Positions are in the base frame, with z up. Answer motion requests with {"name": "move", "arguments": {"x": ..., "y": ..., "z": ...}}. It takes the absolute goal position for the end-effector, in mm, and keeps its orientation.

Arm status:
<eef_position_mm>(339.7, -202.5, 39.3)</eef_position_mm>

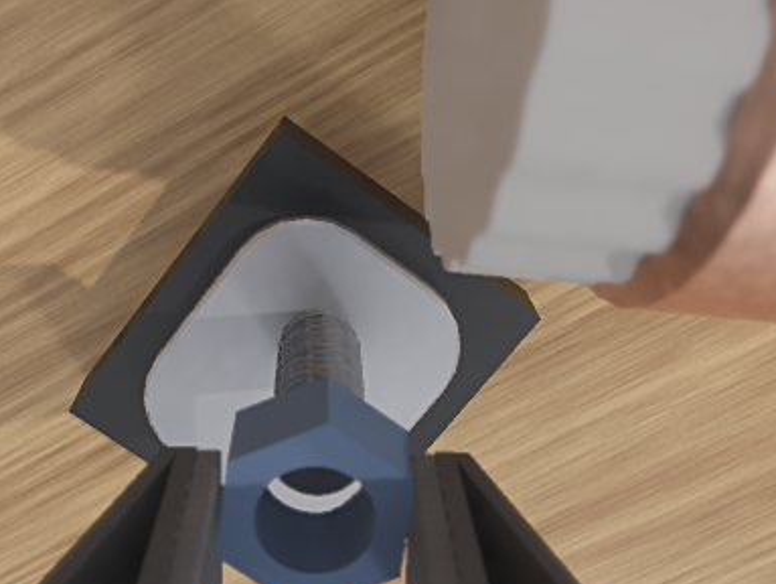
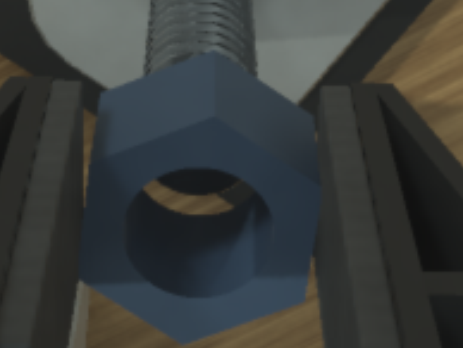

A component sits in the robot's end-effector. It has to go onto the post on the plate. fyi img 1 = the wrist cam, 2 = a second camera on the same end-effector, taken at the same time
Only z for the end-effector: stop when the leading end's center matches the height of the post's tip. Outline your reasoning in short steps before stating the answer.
Now at (339.7, -202.5, 39.3)
Move by (0.0, 0.0, -1.4)
x: 339.7 + 0.0 = 339.7
y: -202.5 + 0.0 = -202.5
z: 39.3 - 1.4 = 37.9
Final answer: {"name": "move", "arguments": {"x": 339.7, "y": -202.5, "z": 37.9}}
